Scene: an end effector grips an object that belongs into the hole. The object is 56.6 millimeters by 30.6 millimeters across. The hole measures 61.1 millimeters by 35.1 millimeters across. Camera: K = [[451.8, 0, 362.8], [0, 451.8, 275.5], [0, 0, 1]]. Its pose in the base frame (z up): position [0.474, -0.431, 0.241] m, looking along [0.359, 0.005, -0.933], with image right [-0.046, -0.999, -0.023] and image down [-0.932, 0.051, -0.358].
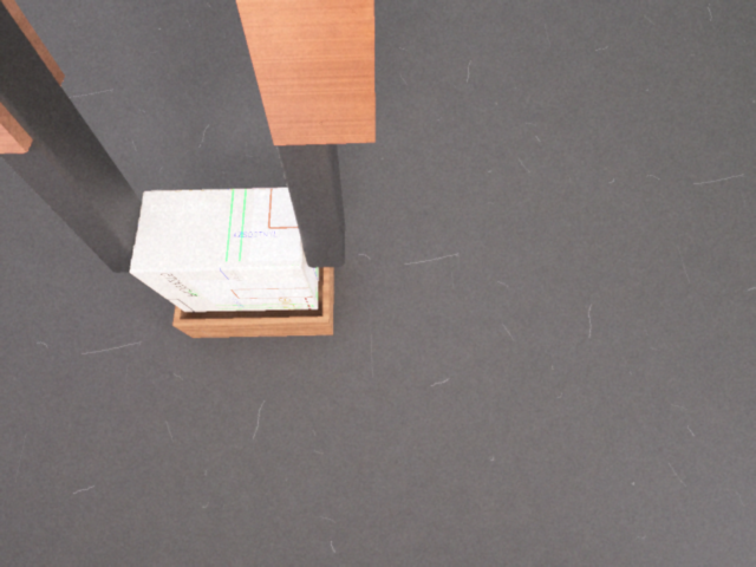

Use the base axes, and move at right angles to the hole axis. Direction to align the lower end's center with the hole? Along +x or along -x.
-x
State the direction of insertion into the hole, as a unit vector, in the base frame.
[0.00, 0.00, -1.00]
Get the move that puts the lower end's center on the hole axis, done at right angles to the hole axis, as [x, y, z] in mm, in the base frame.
[-1.1, 0.1, 0.0]
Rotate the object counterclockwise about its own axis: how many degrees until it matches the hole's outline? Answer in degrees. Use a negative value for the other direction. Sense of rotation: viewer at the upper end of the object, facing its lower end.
0.0
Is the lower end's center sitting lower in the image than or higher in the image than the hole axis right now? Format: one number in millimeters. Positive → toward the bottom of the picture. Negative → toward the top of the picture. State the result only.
-1
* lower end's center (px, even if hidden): (253, 276)
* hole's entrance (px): (253, 279)
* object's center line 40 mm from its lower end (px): (226, 237)
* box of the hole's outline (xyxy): [179, 241, 324, 319]
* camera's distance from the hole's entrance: 20.4 cm
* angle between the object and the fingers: 10.0°
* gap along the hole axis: 0 mm
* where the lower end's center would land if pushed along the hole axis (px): (254, 277)
